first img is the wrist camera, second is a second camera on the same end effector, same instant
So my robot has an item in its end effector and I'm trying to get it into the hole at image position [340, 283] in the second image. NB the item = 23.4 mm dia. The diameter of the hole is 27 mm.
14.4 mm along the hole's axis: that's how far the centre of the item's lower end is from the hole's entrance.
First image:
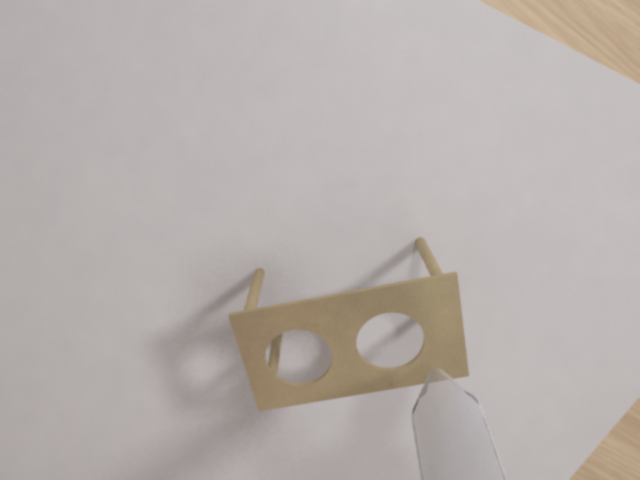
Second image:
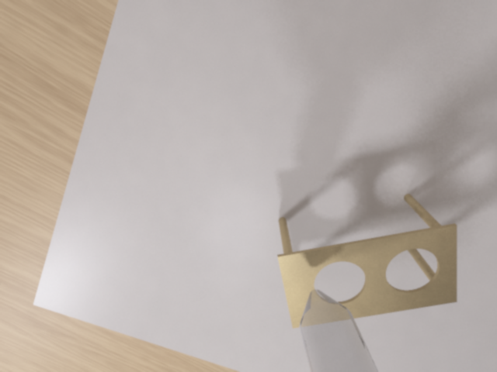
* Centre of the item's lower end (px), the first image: [436, 374]
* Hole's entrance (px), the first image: [390, 342]
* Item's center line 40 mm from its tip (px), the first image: [458, 462]
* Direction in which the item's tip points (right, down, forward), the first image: [0.06, -0.39, 0.92]
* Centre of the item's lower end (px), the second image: [315, 294]
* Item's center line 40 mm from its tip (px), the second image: [339, 360]
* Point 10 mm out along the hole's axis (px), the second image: [344, 296]
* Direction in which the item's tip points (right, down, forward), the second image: [-0.06, -0.36, 0.93]
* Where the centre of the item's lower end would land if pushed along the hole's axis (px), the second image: [310, 276]
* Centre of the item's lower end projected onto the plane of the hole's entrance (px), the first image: [428, 352]
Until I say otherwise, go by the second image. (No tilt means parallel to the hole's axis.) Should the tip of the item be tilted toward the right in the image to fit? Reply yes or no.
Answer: yes
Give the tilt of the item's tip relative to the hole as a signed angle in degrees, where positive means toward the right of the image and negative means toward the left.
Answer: -4°
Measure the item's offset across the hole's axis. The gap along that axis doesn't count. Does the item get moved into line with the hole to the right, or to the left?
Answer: right
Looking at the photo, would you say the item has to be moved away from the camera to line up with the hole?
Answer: Yes
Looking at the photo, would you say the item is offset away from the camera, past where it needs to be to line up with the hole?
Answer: No
